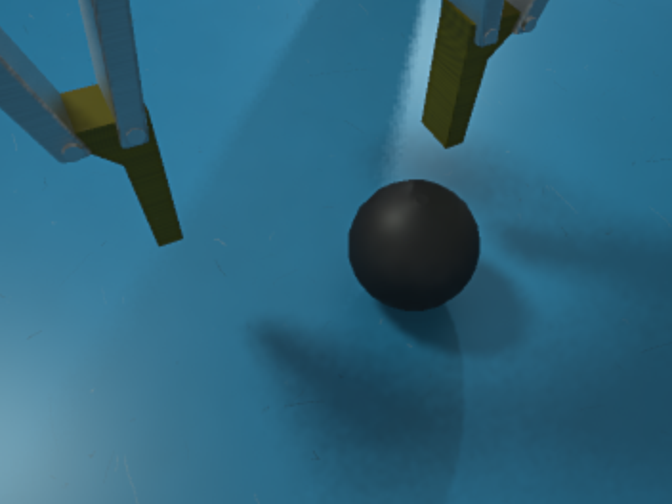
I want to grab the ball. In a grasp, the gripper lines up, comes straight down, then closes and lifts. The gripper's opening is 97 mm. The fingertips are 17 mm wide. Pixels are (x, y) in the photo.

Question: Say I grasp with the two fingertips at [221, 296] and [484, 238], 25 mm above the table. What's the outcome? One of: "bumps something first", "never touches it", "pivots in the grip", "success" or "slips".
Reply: success
